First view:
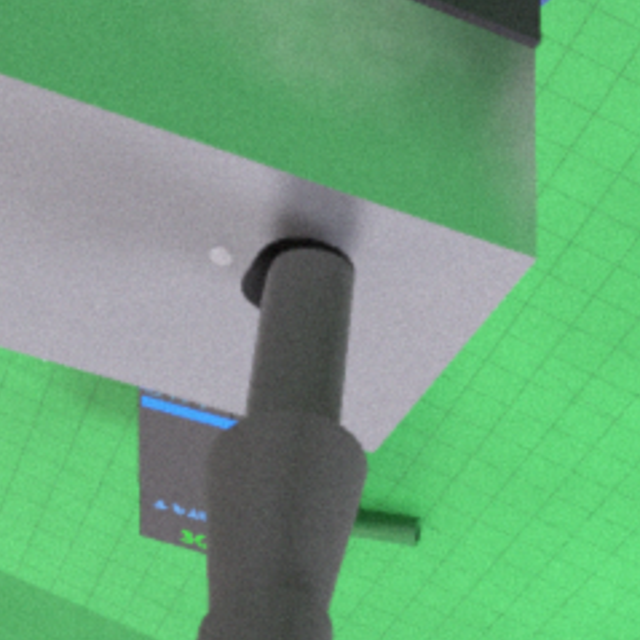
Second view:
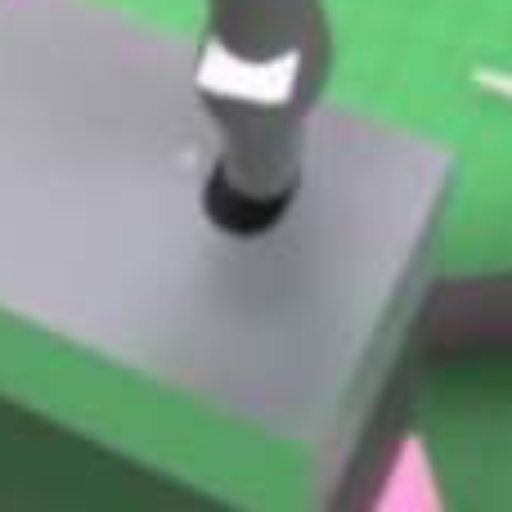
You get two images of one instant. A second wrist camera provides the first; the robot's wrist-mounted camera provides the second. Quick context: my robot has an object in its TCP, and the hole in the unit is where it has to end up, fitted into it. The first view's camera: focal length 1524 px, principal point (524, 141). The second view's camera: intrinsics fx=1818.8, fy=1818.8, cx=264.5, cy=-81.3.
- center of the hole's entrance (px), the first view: (297, 279)
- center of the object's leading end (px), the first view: (308, 285)
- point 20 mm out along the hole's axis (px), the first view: (272, 466)
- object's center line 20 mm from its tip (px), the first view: (284, 479)
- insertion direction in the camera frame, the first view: [0.00, -0.72, 0.70]
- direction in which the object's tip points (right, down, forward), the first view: [0.00, -0.72, 0.70]
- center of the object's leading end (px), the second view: (265, 153)
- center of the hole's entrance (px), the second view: (251, 185)
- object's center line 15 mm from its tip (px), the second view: (265, 80)
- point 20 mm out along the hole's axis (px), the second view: (250, 89)
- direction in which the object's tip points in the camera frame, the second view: [0.00, 0.58, 0.81]
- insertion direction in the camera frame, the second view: [0.00, 0.58, 0.81]
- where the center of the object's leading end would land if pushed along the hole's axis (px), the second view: (265, 165)
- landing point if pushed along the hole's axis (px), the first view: (311, 263)
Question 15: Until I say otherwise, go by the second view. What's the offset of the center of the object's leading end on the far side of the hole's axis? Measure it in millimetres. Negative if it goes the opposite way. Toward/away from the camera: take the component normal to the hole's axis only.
2.4
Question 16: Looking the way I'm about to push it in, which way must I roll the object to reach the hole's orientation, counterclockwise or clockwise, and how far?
Clockwise, 12°.
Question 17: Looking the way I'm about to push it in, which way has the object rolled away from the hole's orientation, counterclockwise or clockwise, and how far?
Counterclockwise, 12°.
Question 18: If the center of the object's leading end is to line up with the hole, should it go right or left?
left
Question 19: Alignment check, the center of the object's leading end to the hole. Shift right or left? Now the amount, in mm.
1.4 mm left
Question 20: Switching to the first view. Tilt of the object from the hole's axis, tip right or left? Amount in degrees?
0°
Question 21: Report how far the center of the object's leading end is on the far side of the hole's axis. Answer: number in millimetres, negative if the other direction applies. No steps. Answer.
-2.5
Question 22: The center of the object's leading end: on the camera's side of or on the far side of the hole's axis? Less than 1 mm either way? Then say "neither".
camera's side
